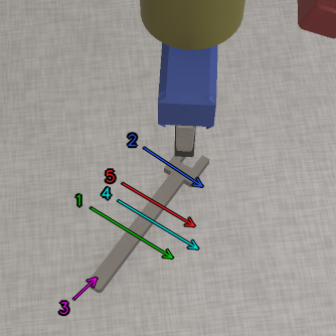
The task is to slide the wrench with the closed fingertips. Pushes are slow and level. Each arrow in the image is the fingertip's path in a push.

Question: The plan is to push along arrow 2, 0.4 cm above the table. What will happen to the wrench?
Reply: It slides, and turns clockwise by about 30° (seen from above).
